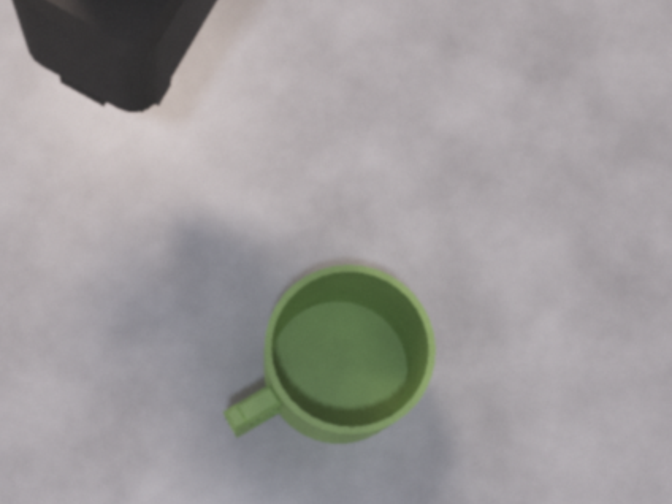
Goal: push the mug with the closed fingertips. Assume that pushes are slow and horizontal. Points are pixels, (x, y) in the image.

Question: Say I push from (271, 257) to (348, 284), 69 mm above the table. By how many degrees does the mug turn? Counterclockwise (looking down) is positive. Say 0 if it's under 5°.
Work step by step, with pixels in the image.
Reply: In the image, it goes mostly right.
The center of mass is at (333, 366). Projected to the push's height, it's at (338, 356).
The push's line passes above the center of mass.
Pushing right, above the center of mass, turns it clockwise.
Answer: -28
